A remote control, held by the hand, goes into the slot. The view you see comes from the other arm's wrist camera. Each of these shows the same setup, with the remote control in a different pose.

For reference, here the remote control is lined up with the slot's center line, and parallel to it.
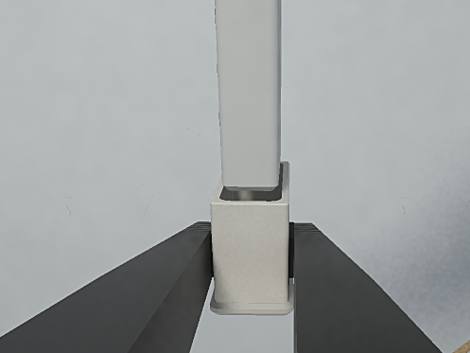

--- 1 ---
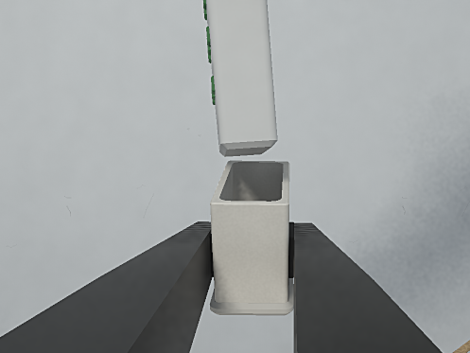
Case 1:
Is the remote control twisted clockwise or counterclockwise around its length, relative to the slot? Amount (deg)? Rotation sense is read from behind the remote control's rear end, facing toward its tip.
8 degrees counterclockwise
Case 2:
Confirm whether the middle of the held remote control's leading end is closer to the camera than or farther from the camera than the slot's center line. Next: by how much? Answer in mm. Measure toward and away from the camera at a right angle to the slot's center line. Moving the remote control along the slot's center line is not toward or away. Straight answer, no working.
0.2 mm farther
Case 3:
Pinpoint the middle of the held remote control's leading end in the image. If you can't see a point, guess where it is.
(246, 152)
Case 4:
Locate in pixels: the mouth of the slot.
(254, 179)
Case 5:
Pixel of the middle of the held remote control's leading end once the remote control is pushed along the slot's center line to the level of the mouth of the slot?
(246, 179)
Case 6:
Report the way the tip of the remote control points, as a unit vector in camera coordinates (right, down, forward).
[0.07, 0.98, 0.18]

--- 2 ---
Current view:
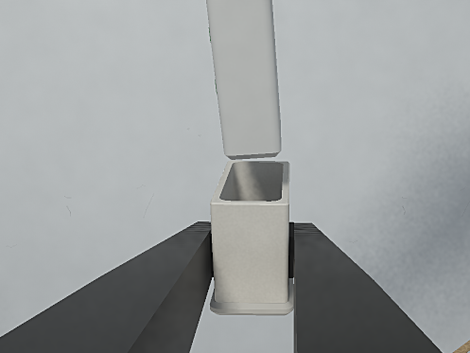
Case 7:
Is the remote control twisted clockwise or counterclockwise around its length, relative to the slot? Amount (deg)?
1 degree counterclockwise
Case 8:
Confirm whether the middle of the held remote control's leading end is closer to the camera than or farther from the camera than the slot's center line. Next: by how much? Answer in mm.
0.3 mm farther
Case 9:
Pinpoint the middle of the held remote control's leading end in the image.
(255, 140)
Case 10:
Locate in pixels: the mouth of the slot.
(254, 179)
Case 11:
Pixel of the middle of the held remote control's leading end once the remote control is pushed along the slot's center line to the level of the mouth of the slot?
(256, 179)
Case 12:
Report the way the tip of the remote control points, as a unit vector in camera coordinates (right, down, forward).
[0.06, 0.88, 0.46]

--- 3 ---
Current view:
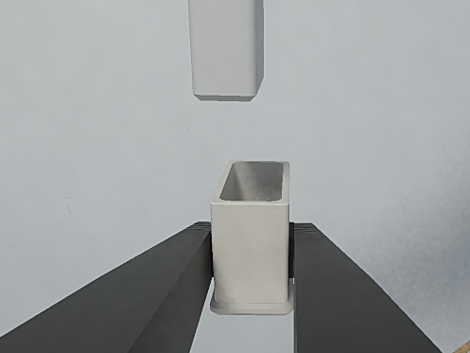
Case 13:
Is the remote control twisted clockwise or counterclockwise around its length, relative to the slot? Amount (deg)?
0 degrees
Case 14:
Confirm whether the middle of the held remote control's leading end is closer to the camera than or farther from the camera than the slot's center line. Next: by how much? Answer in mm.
8.2 mm closer
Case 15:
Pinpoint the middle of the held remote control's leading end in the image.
(232, 90)
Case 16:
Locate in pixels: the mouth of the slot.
(254, 179)
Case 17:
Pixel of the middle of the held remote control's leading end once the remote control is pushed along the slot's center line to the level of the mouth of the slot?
(235, 187)
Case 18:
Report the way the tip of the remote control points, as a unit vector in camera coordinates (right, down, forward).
[-0.02, 0.90, 0.43]

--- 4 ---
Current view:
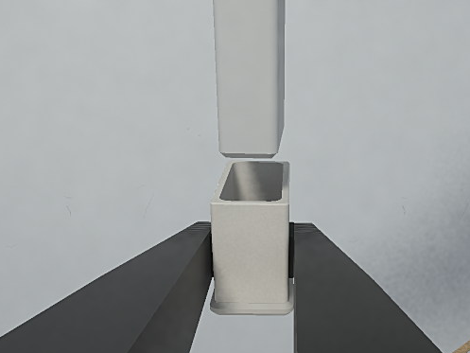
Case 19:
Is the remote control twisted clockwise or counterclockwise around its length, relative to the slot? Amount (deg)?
2 degrees clockwise
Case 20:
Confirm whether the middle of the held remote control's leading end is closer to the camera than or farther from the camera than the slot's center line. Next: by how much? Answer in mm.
3.9 mm closer
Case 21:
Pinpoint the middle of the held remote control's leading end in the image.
(255, 142)
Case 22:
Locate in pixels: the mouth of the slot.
(254, 179)
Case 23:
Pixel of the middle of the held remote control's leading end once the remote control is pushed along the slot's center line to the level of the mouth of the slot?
(255, 182)
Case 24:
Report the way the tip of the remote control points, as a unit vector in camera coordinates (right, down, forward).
[-0.02, 0.90, 0.43]

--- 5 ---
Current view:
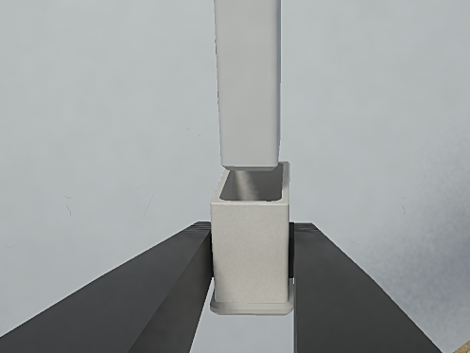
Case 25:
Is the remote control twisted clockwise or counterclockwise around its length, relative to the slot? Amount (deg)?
0 degrees
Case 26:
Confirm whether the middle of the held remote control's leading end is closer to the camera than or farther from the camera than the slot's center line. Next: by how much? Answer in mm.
0.2 mm farther
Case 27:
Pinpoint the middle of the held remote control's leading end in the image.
(253, 154)
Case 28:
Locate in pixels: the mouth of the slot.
(254, 179)
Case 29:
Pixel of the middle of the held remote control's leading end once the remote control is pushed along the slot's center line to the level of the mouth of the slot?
(254, 179)
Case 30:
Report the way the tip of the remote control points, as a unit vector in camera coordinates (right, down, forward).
[-0.01, 0.90, 0.43]

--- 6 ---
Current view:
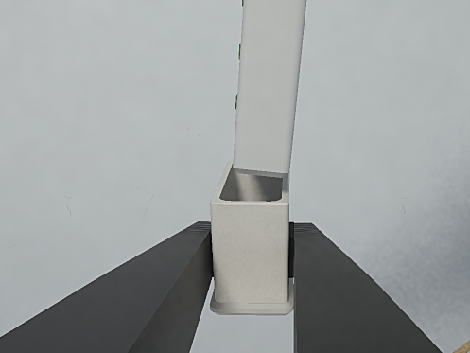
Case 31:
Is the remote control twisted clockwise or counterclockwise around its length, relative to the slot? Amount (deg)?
0 degrees
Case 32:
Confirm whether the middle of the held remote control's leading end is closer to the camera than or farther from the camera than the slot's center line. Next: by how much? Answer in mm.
1.0 mm closer
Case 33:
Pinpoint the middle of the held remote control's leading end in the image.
(263, 164)
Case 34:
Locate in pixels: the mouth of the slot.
(254, 179)
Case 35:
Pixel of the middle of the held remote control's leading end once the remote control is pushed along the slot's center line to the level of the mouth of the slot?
(263, 180)
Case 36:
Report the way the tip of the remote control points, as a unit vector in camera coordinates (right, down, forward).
[-0.10, 0.93, 0.34]

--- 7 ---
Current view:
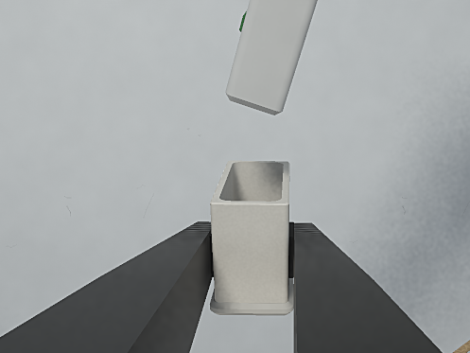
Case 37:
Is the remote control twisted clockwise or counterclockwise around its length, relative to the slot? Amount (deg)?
2 degrees counterclockwise
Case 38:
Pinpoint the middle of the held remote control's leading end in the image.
(254, 94)
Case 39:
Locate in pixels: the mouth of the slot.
(254, 179)
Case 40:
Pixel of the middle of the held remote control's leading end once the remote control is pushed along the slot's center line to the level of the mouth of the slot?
(255, 179)
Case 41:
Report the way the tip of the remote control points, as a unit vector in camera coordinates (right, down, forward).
[-0.32, 0.84, 0.44]
